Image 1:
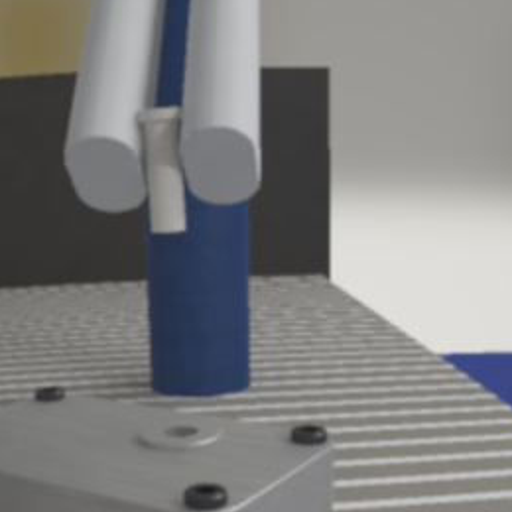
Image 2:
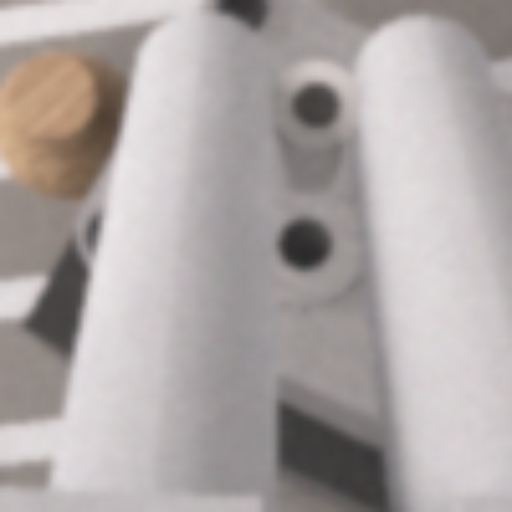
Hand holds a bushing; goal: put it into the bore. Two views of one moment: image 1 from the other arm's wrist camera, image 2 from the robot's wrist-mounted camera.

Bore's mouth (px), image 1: x=180, y=431
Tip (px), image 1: x=168, y=230
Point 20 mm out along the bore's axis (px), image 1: x=176, y=327
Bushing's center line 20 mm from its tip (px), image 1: x=161, y=120
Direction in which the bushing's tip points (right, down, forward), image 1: [0.05, 0.95, 0.30]
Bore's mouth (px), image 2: x=305, y=244
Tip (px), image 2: x=308, y=166
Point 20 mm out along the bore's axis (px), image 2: x=303, y=208
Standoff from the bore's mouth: 38 mm
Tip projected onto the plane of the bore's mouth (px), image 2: x=310, y=242
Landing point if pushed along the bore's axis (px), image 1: x=176, y=431

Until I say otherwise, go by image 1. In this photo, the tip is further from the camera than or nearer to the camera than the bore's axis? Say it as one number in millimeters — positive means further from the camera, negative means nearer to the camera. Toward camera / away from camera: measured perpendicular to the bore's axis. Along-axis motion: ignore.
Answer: 0

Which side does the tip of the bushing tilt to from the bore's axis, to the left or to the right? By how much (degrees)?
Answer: Right, 2 deg

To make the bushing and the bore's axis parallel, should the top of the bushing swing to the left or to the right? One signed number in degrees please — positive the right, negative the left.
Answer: 2
